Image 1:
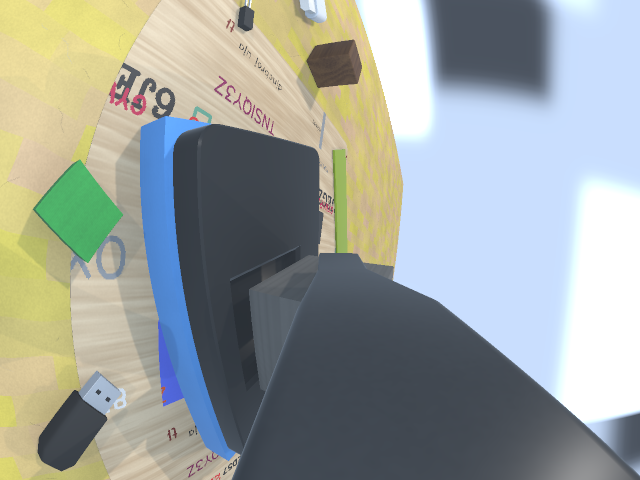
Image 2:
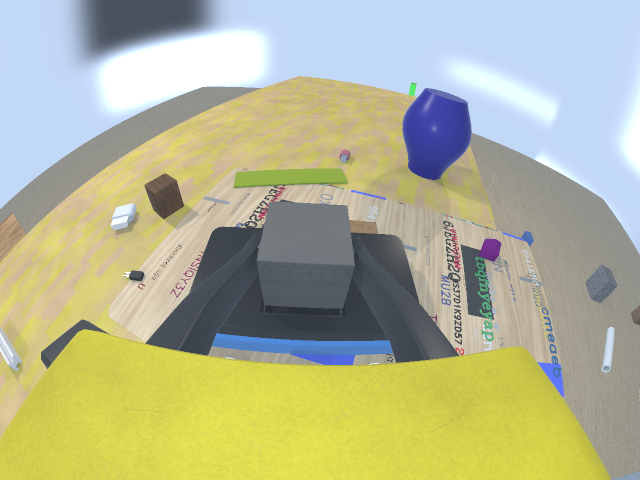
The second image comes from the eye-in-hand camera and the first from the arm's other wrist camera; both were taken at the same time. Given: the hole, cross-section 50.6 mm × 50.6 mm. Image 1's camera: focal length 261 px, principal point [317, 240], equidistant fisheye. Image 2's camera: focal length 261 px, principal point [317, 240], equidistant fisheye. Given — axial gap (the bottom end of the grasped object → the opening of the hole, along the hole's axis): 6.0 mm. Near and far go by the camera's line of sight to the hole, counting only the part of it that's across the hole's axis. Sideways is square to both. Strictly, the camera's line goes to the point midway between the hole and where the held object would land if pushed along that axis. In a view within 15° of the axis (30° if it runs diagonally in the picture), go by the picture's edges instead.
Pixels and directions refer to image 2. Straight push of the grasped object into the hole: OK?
Yes. It's lined up and straight, so push it straight in.
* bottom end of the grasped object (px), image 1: [285, 318]
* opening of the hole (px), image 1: [274, 314]
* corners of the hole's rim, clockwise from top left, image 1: [233, 282], [298, 249], [299, 333], [248, 385]
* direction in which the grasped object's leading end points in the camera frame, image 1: [-0.92, -0.10, 0.39]
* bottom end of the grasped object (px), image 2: [304, 276]
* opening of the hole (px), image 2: [303, 281]
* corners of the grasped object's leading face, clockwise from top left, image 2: [273, 248], [338, 251], [342, 308], [264, 305]
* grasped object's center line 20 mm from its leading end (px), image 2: [305, 256]
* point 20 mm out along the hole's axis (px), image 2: [304, 262]
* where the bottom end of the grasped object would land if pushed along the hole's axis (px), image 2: [304, 281]
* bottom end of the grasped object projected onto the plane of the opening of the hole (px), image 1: [273, 315]
